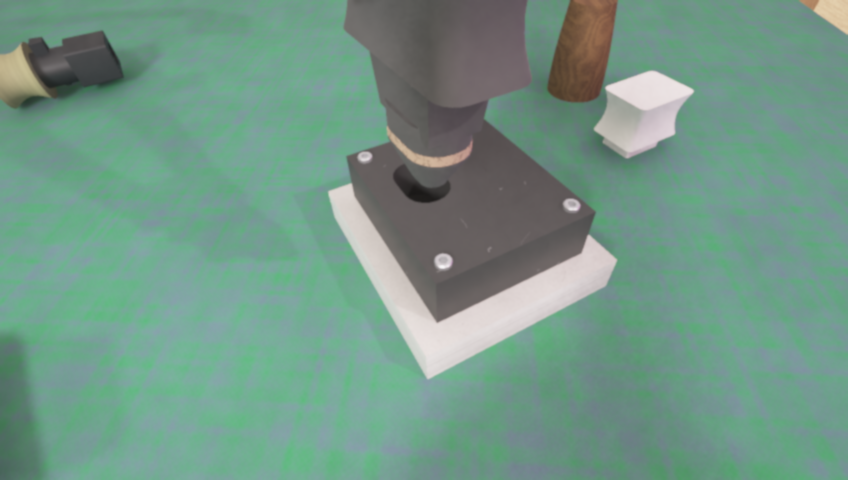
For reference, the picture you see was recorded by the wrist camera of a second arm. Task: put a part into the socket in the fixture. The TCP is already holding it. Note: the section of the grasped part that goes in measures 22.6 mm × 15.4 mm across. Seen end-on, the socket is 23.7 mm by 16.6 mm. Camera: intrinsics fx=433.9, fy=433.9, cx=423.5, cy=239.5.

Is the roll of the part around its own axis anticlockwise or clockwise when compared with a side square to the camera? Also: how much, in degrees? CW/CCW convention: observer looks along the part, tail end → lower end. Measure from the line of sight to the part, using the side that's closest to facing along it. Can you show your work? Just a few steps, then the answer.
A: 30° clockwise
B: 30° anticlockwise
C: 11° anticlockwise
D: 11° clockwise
Across its lower end, its midline runs from (416, 179) to (441, 170)
Square to the camera, that would run from (414, 174) to (443, 174)
So it's rolled about 30° anticlockwise
So: B

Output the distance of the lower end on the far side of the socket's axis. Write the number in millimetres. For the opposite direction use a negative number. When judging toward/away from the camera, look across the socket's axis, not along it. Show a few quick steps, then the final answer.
Lower end at (428, 174), socket at (421, 180)
Gap along the axis ≈ 28.4 mm
Pushed straight in, it lands at (431, 250)
Its miss has a component of 70.0 px nearer to the camera
Scale that way ≈ 2.14 px/mm
Offset = 70.0 / 2.14 = 32.7 mm
So: -32.7

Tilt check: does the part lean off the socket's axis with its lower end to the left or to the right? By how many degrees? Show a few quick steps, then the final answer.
Lower end at (428, 174)
30 mm back along its center line: (427, 53)
If it were straight, that would be at (424, 54)
The difference has a component of 3.4 px to the right
At about 5.05 px/mm, that's 3.4 / 5.05 = 0.7 mm
Its tail end leans asin(0.7 / 30) = 1° that way, so its lower end points to the left
So: Left, 1°

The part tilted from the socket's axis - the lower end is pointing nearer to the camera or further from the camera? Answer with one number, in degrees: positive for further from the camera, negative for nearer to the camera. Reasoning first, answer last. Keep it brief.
Lower end at (428, 174)
30 mm back along its center line: (427, 53)
If it were straight, that would be at (424, 54)
The difference has a component of 0.8 px further from the camera
At about 2.21 px/mm, that's 0.8 / 2.21 = 0.4 mm
Its tail end leans asin(0.4 / 30) = 1° that way, so its lower end points nearer to the camera
So: -1

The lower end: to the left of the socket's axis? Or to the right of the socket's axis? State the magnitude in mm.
Right, 2.3 mm

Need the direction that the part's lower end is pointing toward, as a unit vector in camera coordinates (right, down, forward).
[0.01, 0.69, 0.72]

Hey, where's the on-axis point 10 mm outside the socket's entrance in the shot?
(420, 157)

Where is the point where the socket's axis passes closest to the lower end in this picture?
(417, 106)
